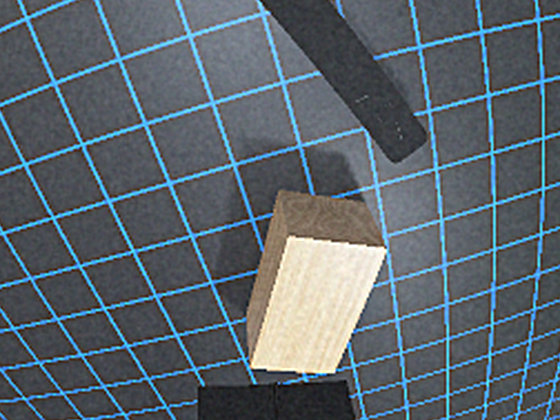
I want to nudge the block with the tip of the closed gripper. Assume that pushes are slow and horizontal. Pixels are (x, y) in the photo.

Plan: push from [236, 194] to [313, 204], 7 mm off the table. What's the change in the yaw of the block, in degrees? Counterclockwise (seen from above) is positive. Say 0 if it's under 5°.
-31

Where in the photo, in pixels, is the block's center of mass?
[308, 287]

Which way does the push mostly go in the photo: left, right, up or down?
right
